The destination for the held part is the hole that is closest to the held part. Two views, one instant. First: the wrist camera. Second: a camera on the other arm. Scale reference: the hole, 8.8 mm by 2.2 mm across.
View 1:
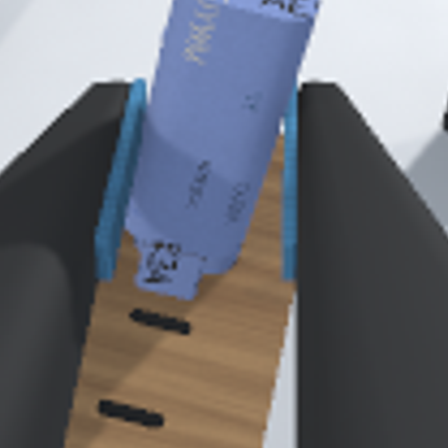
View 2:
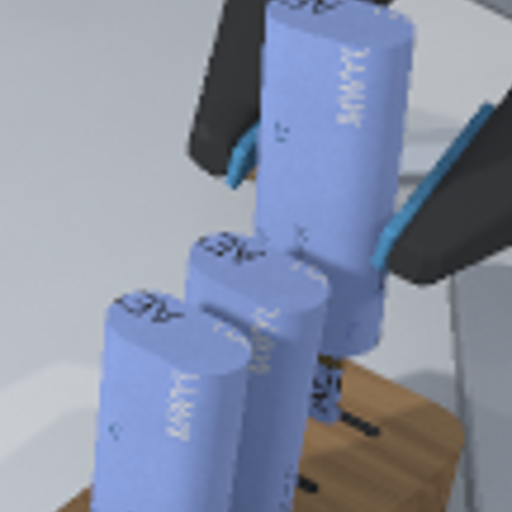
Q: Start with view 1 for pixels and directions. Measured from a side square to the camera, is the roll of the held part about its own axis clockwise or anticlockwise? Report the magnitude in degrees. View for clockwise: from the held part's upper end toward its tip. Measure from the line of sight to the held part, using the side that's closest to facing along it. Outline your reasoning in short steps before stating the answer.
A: Across its tip, its midline runs from [136, 282] to [193, 296]
Square to the camera, that would run from [136, 281] to [192, 297]
So it's rolled about 2° anticlockwise
So: 2 deg anticlockwise
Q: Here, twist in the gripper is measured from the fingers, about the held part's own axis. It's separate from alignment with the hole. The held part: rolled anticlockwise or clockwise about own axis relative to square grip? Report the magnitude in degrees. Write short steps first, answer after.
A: Across its tip, its midline runs from [136, 282] to [193, 296]
Square in the fingers, that would run from [136, 284] to [193, 294]
So it's rolled about 4° clockwise
So: 4 deg clockwise
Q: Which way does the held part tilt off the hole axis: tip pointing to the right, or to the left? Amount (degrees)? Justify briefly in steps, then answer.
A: Tip at [164, 289]
30 mm back along its center line: [213, 117]
If it were straight, that would be at [194, 114]
The difference has a component of 19.8 px to the right
At about 8.46 px/mm, that's 19.8 / 8.46 = 2.3 mm
Its upper end leans asin(2.3 / 30) = 4° that way, so its tip points to the left
So: 4 deg left
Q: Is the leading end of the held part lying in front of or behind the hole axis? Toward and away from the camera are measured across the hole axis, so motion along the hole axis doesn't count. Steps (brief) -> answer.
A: View 1: tip at [164, 289], hole at [161, 321]
View 2: tip at [306, 412], hole at [288, 475]
Let g be the gap along the axis, d the offset away from view 1's camera, and s the offset to the right in view 1
s ≈ -0.2 mm
In view 1 it looks 3.9 mm out along the axis: 0.63 g + 0.78 d = 3.9
In view 2 it looks 7.8 mm out along the axis: 0.76 g - 0.6 d + 0.23 s = 7.8
Solving: g = 8.7 mm, d = -2.0 mm
So: In front
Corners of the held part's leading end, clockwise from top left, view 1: [137, 277], [194, 291], [192, 300], [135, 286]
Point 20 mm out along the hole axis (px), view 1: [178, 216]
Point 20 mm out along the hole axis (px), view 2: [311, 342]
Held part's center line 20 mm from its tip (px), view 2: [319, 267]
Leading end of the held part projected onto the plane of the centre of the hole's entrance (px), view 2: [297, 467]
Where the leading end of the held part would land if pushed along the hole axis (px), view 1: [157, 333]
